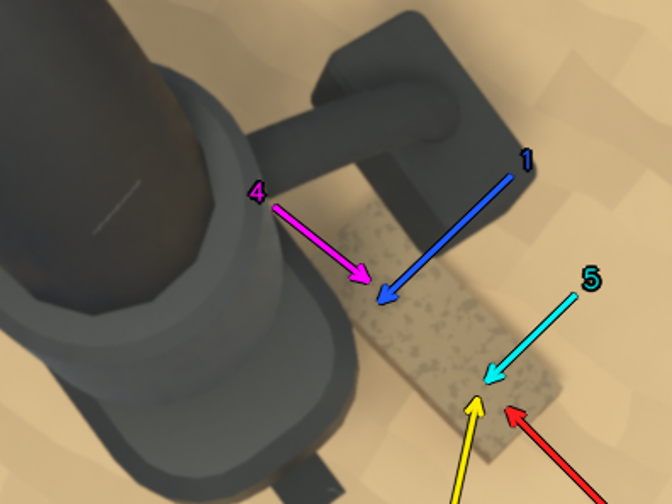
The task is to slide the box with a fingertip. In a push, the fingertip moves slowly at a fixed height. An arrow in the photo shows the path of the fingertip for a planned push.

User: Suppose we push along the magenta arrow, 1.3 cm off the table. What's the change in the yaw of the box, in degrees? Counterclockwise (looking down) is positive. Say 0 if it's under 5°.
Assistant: 0

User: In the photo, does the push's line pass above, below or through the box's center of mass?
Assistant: Through it

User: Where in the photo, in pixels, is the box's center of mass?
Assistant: [431, 332]

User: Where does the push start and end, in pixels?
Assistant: From [275, 207] to [366, 280]
